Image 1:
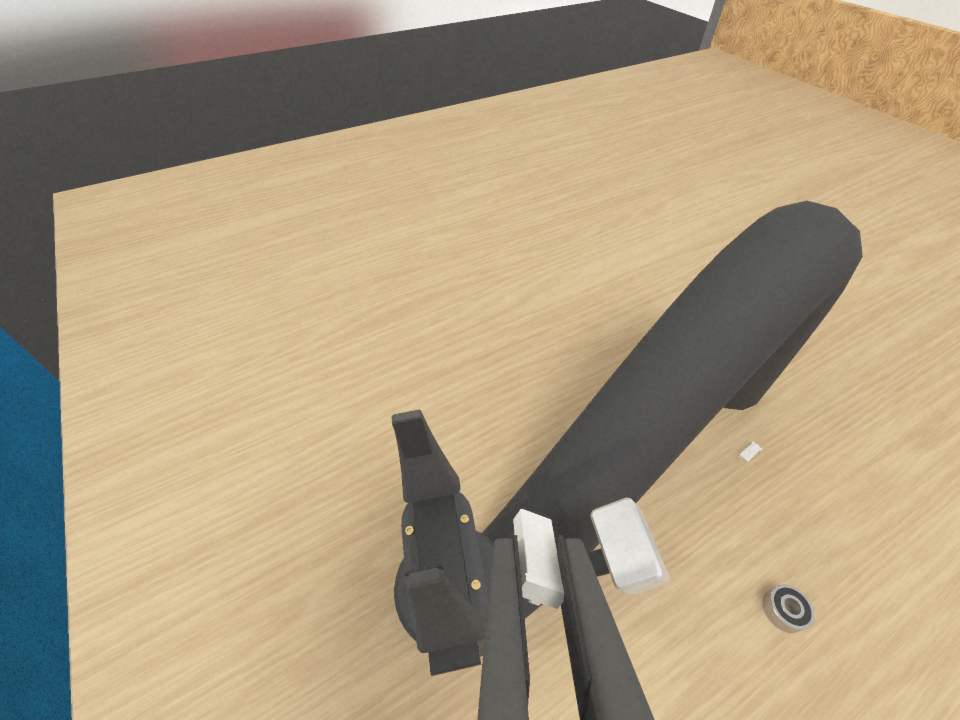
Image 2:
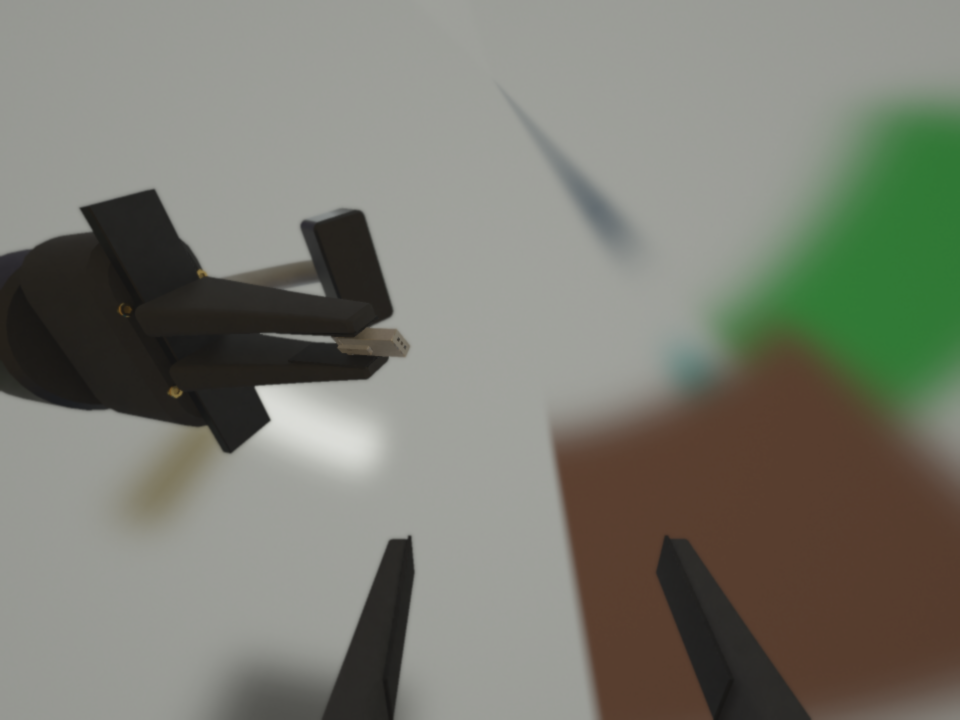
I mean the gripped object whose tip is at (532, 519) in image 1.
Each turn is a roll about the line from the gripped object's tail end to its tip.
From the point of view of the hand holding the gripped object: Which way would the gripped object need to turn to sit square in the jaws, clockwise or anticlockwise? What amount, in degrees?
anticlockwise, 25.9°
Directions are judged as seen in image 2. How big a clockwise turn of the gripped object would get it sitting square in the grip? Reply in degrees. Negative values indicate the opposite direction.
25.9
